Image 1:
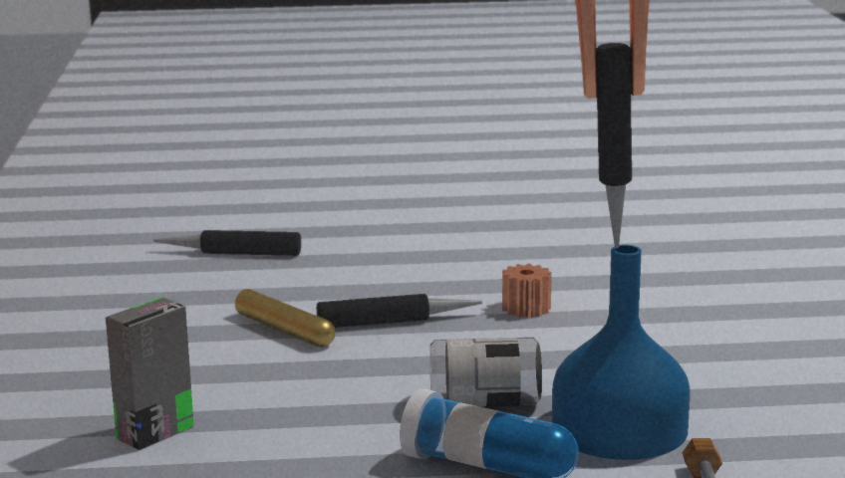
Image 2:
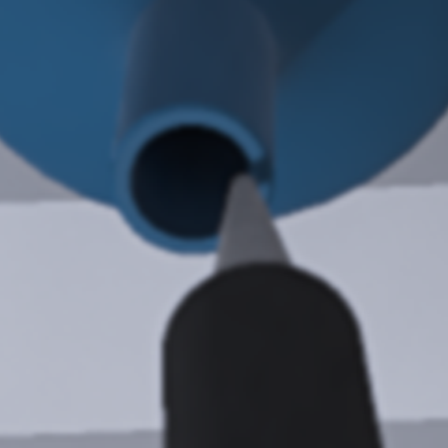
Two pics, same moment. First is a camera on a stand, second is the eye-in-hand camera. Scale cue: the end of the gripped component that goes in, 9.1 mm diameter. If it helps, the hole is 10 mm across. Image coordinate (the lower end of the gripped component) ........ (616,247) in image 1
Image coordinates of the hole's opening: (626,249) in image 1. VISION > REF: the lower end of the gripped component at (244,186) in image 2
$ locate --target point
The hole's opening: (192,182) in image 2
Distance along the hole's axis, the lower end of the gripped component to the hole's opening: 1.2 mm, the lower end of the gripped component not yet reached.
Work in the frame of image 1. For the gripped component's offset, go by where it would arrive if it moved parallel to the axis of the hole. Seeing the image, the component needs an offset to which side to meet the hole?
The right
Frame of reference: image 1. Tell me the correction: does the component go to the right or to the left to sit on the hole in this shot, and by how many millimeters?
To the right, 4.0 millimeters
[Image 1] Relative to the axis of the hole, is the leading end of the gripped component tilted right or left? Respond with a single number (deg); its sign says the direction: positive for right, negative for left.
+3
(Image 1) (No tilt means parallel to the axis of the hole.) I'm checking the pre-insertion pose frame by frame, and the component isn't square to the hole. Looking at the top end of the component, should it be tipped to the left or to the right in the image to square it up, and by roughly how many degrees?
To the right, about 3°
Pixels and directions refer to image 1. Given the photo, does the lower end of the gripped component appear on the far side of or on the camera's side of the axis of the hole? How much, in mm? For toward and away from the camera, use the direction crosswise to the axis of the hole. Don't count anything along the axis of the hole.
Camera's side, 0.8 mm
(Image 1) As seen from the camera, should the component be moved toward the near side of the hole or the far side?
far
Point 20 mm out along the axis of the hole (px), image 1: (627,205)
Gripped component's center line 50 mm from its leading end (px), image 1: (614,134)
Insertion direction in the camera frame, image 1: [0.01, 0.94, 0.34]
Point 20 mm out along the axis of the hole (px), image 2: (184,286)
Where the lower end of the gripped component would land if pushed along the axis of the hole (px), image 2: (244,181)
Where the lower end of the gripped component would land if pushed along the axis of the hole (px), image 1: (616,249)
